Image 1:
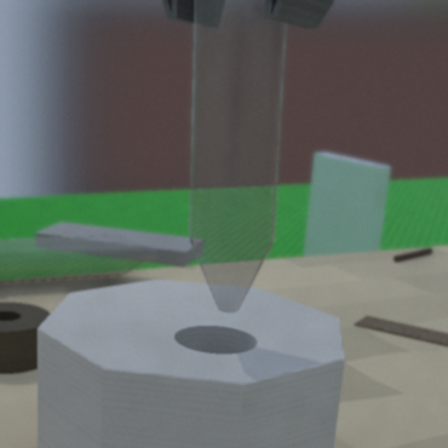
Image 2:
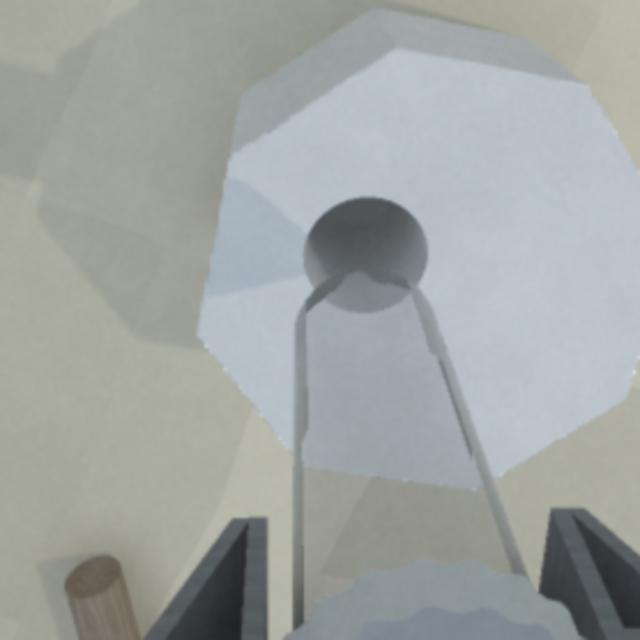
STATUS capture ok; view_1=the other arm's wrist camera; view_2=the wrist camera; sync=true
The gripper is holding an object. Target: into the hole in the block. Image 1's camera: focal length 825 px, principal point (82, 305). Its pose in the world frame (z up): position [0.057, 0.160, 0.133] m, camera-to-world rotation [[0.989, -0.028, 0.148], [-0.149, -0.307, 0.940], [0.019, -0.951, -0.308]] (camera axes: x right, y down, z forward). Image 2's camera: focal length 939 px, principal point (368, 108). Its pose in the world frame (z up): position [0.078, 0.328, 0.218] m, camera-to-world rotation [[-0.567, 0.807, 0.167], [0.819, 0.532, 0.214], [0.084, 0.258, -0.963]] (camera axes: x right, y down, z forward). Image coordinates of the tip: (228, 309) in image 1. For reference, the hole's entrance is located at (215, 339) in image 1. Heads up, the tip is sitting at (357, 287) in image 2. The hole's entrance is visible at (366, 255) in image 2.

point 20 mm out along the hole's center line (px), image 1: (220, 274)
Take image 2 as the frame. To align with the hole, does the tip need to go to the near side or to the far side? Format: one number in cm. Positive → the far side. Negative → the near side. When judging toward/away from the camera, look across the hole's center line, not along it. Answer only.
-0.16
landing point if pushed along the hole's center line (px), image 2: (353, 265)
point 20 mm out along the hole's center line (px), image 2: (375, 302)
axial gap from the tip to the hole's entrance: 0.96 cm
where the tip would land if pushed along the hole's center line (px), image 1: (226, 339)
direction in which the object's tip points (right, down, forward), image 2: [-0.08, -0.19, 0.98]
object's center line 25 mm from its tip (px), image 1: (231, 226)
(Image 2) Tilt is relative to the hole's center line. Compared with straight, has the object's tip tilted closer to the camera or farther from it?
Farther from the camera.
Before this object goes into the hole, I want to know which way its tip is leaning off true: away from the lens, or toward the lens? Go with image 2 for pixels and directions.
Away from the lens
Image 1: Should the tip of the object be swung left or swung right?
It should be swung left.
